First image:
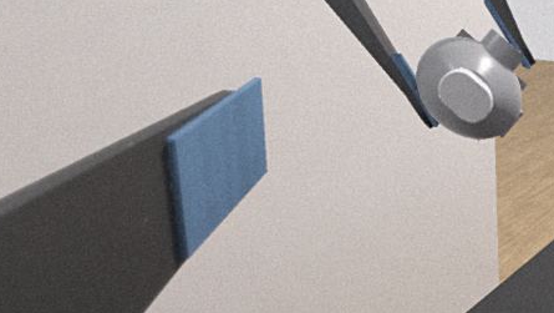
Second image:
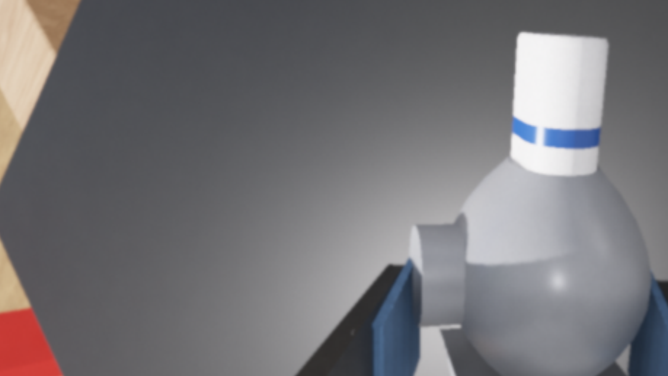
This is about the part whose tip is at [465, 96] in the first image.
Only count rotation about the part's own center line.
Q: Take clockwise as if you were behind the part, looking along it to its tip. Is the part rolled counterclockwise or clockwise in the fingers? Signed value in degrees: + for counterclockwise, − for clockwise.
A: -17
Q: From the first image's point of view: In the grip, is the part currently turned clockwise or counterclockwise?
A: counterclockwise
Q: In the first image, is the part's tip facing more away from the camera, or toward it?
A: toward
